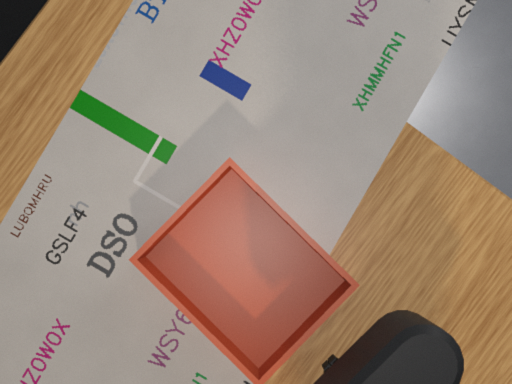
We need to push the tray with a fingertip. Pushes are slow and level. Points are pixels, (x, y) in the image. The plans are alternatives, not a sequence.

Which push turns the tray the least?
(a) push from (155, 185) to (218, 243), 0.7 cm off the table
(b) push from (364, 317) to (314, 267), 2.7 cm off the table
(a)

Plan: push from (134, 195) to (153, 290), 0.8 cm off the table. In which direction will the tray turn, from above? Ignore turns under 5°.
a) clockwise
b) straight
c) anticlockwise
c

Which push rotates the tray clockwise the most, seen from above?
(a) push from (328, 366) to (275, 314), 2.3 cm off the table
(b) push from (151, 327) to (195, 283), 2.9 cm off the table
(b)

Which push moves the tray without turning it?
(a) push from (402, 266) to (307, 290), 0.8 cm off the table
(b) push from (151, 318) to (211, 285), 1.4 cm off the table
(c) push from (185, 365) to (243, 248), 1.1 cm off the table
(b)
